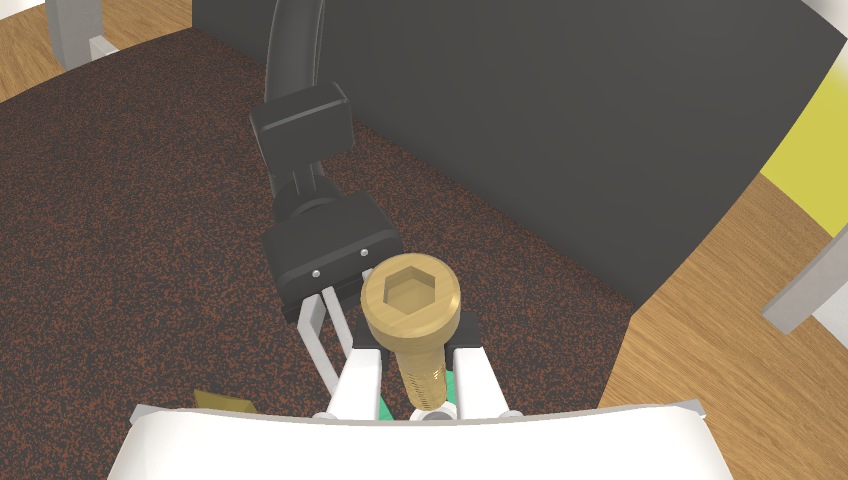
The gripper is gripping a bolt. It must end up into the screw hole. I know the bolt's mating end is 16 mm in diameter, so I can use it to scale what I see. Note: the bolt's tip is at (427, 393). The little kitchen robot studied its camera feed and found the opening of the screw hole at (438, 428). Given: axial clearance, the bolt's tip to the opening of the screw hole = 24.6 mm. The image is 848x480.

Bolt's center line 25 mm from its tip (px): (423, 370)
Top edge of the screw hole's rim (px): (437, 410)
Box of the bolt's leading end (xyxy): [409, 376, 445, 410]
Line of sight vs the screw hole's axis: 9 degrees
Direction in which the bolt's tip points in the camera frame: [0.06, 0.63, 0.78]
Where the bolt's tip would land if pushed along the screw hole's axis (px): (426, 406)
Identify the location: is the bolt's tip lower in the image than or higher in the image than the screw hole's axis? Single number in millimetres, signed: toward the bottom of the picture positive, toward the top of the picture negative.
-10.5
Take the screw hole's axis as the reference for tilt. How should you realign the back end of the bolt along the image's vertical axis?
Tilt it down
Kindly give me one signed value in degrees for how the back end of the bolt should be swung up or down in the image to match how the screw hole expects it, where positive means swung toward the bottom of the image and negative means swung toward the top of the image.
+5°
